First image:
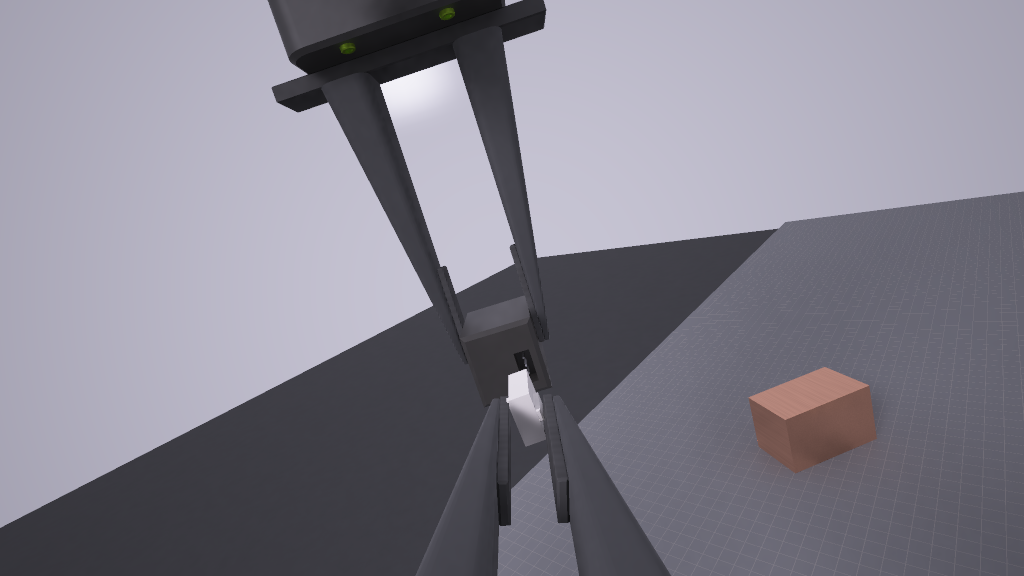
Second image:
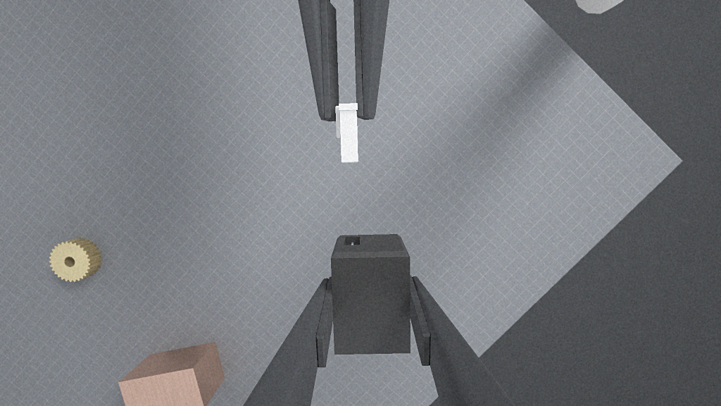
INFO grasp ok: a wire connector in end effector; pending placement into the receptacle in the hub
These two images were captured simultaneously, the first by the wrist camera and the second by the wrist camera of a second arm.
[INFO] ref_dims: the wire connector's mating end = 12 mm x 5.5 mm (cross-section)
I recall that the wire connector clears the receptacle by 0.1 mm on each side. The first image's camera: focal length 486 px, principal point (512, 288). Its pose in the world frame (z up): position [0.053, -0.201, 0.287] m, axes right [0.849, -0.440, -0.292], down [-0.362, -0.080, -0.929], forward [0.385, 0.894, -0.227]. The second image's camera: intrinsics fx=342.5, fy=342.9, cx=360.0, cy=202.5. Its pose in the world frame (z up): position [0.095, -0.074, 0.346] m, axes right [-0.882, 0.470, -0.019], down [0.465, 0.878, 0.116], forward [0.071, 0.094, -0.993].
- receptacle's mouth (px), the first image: (526, 367)
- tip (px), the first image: (524, 389)
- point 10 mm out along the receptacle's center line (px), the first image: (527, 378)
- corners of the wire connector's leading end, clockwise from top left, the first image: (508, 374), (526, 368), (540, 404), (523, 410)
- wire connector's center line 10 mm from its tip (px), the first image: (526, 404)
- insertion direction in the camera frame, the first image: [-0.01, -0.21, 0.98]
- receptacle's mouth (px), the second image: (352, 240)
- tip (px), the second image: (349, 162)
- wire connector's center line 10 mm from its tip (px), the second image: (348, 133)
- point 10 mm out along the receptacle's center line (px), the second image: (351, 214)
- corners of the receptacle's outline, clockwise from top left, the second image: (345, 237), (360, 236), (359, 244), (343, 245)
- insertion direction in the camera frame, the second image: [0.02, 0.99, 0.14]
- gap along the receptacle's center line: 29.4 mm
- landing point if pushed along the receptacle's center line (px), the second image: (351, 244)
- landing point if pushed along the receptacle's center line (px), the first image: (522, 354)
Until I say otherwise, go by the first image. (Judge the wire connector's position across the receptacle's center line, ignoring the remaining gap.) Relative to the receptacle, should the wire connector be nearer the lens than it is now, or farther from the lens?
Farther
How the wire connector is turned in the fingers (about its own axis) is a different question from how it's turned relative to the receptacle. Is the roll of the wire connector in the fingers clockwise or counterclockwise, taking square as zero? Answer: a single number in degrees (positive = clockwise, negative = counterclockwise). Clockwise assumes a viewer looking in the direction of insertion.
-18
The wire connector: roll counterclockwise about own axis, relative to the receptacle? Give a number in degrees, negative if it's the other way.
4
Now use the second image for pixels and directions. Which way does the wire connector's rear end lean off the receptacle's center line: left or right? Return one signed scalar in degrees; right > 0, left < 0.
0
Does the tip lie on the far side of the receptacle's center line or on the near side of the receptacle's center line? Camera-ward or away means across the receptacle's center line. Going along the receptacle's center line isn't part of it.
near side
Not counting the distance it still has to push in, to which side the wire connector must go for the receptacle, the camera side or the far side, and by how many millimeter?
To the far side, 4.9 mm.
